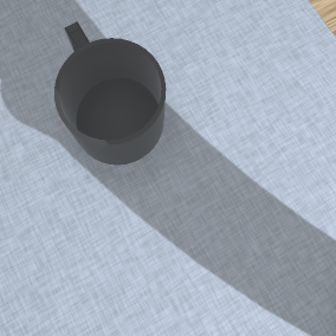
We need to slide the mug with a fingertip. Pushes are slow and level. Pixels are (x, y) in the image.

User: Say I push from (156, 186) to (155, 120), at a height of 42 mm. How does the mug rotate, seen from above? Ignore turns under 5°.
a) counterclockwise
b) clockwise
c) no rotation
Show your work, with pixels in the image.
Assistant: In the image, it goes mostly up.
The center of mass is at (112, 101).
The push's line passes right of the center of mass.
Pushing up, right of the center of mass, turns it counterclockwise.
Answer: a
